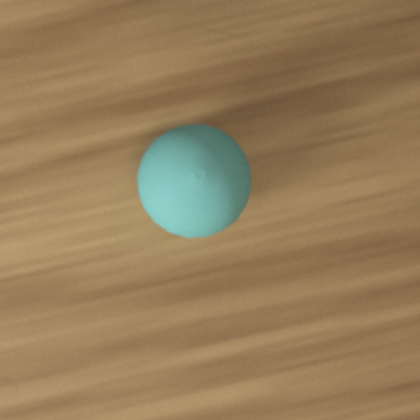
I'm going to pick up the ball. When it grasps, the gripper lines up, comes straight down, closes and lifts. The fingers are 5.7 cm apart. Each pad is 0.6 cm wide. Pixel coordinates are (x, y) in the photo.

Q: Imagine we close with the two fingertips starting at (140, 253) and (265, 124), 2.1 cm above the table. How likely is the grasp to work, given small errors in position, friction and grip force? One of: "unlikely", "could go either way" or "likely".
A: likely
